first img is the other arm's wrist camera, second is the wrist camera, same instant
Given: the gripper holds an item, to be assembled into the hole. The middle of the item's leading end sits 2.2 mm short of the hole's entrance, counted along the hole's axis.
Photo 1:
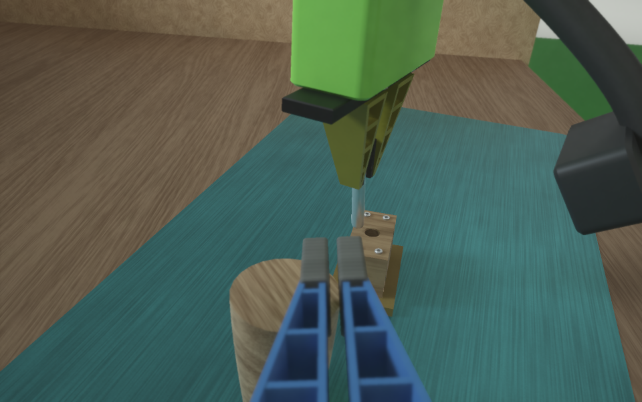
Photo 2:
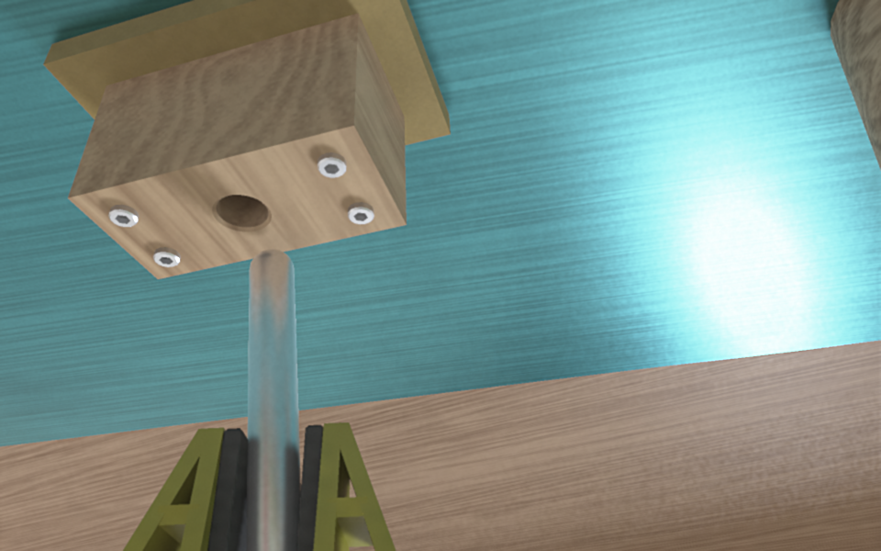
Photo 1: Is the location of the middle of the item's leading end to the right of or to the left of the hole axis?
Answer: left
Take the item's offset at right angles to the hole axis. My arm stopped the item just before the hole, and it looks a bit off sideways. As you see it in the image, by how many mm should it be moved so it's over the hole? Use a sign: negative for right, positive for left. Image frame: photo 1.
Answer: -8 mm
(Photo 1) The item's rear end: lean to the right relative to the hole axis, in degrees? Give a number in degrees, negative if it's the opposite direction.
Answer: -4
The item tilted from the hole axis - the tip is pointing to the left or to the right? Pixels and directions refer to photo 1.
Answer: right
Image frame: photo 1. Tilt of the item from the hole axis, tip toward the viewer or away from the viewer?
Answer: away
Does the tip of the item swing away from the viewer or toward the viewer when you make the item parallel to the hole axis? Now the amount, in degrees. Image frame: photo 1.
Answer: 4° toward
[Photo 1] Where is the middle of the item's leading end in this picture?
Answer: (357, 227)
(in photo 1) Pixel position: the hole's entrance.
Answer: (371, 232)
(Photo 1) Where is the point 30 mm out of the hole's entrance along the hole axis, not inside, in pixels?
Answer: (378, 183)
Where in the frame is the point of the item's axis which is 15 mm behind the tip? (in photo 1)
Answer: (358, 204)
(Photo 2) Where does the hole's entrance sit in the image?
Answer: (242, 213)
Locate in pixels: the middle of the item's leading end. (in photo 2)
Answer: (271, 253)
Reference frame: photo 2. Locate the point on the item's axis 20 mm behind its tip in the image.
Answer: (272, 367)
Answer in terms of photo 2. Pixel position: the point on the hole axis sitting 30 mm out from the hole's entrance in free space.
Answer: (214, 395)
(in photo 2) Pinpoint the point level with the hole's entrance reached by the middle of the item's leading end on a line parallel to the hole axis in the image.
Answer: (273, 242)
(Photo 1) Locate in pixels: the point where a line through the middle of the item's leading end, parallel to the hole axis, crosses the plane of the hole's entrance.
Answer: (357, 230)
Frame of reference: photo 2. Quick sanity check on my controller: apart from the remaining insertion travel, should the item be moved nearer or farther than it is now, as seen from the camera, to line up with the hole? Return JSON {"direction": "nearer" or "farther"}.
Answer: {"direction": "nearer"}
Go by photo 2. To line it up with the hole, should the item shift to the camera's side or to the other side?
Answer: the camera's side
